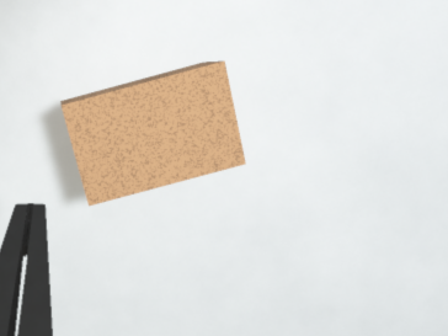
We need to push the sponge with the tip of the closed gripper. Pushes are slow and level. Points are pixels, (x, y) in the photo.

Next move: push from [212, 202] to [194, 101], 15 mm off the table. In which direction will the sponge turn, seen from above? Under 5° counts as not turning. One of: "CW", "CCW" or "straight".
CCW
